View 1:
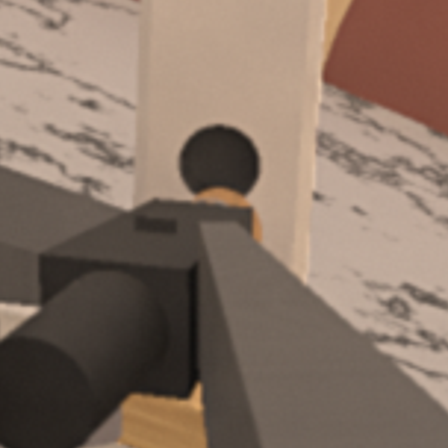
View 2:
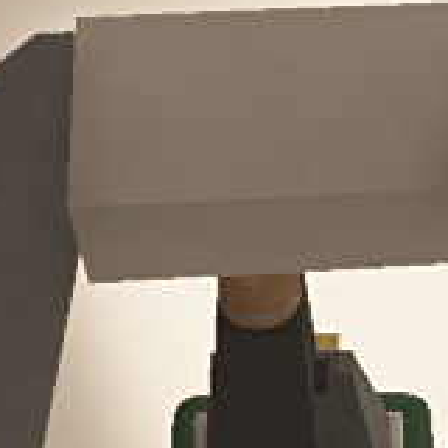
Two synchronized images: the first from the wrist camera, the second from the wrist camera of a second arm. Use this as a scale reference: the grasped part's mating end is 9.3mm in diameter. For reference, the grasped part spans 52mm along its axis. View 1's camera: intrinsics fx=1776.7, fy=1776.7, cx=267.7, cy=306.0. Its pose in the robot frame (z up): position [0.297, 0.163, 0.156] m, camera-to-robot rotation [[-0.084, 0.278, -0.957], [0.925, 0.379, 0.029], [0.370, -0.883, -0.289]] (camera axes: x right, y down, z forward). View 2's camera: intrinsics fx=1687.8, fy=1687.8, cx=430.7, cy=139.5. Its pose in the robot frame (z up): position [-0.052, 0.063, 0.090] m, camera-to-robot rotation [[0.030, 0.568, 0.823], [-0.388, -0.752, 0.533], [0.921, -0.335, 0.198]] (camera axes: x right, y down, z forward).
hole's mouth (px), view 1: [219, 164]
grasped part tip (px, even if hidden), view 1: [223, 228]
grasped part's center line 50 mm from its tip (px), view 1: [40, 393]
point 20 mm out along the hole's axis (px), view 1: [204, 214]
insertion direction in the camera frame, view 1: [0.06, -0.34, 0.94]
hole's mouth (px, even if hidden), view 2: [273, 191]
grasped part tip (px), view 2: [256, 256]
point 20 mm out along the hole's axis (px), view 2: [281, 285]
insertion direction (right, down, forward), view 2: [0.04, -0.55, -0.84]
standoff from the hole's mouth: 16.7 mm
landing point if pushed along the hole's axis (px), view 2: [248, 176]
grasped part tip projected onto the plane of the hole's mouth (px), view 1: [234, 186]
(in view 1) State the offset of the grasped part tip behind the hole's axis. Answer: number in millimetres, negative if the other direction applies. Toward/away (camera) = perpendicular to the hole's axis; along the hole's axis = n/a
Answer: +2.0
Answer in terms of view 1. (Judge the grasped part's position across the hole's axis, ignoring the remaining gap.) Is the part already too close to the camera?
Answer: No
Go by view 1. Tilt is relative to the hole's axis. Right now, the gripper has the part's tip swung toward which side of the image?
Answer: Right
